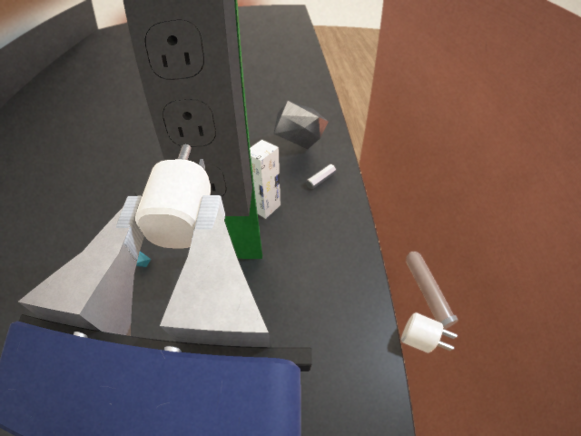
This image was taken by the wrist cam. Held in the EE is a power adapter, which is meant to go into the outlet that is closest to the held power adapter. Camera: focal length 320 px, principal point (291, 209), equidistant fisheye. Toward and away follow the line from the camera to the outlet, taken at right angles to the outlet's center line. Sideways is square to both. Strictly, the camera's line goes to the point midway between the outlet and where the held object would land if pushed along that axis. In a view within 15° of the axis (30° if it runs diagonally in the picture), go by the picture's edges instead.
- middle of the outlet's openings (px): (189, 124)
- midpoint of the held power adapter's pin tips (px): (189, 155)
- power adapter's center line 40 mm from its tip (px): (170, 218)
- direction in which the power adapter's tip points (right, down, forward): [-0.01, -0.78, 0.63]
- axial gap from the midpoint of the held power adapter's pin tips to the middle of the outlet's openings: 30.6 mm
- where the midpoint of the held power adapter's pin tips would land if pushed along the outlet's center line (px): (201, 123)
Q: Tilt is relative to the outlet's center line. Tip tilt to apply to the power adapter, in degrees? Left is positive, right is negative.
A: -2.2°
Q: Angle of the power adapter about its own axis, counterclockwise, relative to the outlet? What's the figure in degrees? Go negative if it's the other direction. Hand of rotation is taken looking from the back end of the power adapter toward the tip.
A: 0.0
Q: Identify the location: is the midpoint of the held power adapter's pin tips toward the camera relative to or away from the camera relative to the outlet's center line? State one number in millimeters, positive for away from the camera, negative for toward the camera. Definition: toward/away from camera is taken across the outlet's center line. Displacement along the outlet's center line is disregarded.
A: -4.1
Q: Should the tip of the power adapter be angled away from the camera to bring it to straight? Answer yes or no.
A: yes
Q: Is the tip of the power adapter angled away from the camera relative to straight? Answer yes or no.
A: no
